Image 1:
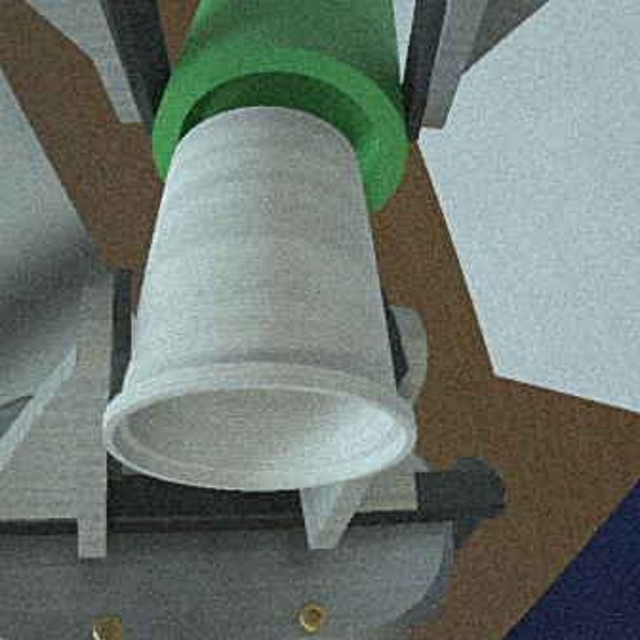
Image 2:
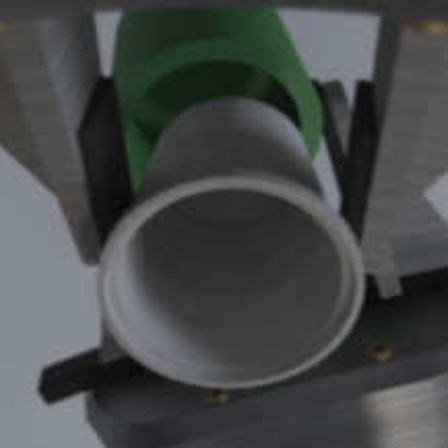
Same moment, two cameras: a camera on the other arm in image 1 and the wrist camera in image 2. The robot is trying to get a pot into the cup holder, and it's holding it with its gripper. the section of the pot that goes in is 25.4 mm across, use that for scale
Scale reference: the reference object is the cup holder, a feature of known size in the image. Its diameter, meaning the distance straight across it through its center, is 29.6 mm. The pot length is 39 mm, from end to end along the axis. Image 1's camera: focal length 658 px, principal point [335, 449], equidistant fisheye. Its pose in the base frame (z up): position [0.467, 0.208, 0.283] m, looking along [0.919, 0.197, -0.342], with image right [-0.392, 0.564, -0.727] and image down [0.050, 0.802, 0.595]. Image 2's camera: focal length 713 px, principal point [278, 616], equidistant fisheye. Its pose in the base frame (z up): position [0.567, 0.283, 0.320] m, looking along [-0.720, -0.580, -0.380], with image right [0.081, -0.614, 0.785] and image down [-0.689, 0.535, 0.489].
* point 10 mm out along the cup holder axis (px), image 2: [219, 160]
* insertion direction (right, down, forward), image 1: [0.02, -0.90, 0.43]
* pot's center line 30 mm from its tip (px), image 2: [230, 256]
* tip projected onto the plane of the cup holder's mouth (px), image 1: [269, 140]
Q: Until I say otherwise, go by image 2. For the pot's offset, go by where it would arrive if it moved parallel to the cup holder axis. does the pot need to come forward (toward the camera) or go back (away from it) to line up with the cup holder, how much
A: forward, 2.5 mm
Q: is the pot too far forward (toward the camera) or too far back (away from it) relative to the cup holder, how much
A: too far back, 2.5 mm
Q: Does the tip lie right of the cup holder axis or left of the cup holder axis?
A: right
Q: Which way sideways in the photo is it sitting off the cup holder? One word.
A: right
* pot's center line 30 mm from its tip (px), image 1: [259, 374]
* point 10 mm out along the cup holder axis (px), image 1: [272, 200]
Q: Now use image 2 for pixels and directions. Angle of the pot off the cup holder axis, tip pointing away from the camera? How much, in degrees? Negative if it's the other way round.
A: +6
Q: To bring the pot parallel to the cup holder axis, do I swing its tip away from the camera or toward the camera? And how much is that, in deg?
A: toward, 6°
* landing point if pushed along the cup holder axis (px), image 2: [226, 143]
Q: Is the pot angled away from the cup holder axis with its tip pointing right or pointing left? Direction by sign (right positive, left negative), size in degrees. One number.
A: +4
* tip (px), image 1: [264, 175]
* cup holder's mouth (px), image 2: [215, 134]
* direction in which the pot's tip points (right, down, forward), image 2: [-0.05, -0.88, 0.47]
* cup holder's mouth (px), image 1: [278, 155]
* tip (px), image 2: [230, 164]
